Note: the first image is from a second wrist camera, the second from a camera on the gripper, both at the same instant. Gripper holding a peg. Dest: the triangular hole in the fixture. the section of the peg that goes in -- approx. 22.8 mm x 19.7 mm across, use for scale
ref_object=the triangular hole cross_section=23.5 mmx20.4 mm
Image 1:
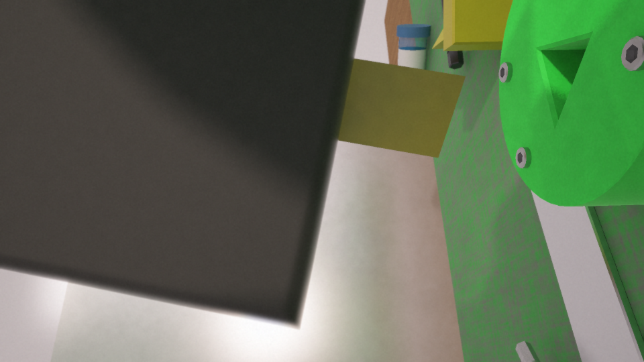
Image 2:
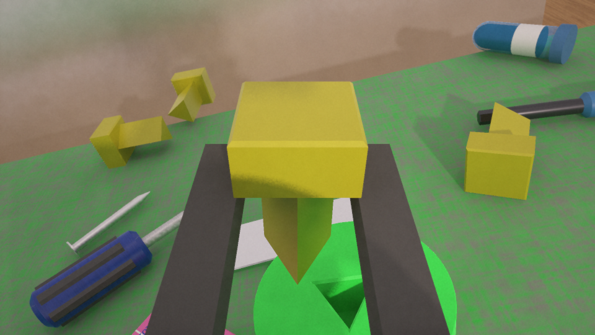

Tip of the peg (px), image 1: [449, 106]
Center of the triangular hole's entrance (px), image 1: [558, 70]
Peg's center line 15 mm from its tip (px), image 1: [390, 96]
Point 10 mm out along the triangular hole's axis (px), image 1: [521, 71]
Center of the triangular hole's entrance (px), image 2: [345, 294]
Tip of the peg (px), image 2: [297, 251]
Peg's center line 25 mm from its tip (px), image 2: [297, 194]
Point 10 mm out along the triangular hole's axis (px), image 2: [341, 278]
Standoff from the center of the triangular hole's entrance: 32 mm
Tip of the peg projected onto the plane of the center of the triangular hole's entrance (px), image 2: [315, 304]
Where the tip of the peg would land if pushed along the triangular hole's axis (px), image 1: [574, 103]

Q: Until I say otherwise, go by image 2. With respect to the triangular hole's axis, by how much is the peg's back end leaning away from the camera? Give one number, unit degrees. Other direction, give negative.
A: -2

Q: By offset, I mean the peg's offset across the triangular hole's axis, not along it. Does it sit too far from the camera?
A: No.

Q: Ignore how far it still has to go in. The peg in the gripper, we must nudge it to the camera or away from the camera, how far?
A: Away from the camera, 1 mm.

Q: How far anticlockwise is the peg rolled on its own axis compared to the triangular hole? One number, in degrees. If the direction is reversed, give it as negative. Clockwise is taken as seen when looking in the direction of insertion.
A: 0
